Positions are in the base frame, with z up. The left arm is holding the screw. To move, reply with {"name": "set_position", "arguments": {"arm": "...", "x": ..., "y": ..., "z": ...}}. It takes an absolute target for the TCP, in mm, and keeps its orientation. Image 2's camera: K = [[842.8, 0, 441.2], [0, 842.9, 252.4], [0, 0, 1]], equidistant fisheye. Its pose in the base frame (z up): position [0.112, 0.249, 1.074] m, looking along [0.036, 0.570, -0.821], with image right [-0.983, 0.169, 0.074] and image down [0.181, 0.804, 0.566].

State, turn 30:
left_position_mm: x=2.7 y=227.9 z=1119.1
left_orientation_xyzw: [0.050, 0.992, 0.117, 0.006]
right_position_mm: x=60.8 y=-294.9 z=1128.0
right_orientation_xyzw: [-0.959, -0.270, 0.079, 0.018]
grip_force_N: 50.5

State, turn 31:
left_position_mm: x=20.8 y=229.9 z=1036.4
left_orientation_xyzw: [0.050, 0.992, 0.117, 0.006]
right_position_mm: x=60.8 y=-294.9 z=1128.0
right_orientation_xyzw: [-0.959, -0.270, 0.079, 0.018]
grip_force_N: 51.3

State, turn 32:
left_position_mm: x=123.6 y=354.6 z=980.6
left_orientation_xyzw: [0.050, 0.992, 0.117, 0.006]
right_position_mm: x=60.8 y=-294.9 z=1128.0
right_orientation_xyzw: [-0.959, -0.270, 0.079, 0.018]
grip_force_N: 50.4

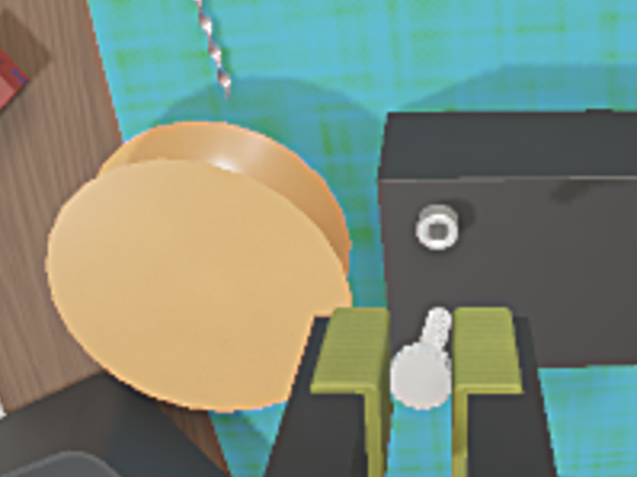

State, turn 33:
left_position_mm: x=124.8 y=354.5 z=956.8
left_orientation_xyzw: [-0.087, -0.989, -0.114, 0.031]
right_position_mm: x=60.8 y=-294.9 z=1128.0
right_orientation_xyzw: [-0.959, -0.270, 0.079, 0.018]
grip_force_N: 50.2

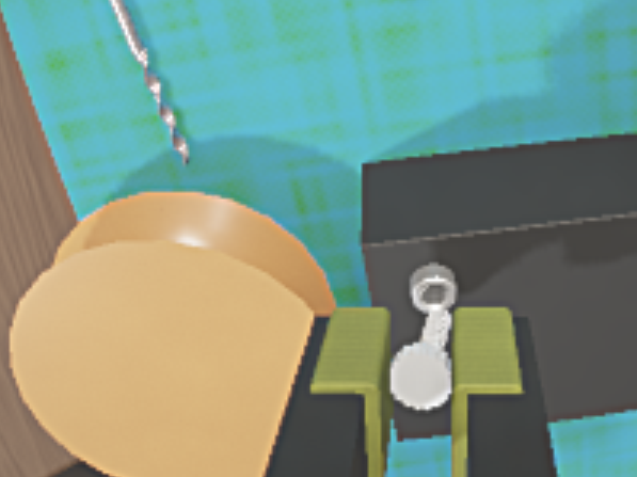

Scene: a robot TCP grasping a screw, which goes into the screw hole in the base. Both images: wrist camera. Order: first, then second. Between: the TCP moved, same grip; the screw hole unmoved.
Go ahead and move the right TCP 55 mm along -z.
{"name": "set_position", "arguments": {"arm": "right", "x": 60.8, "y": -294.9, "z": 1073.0}}
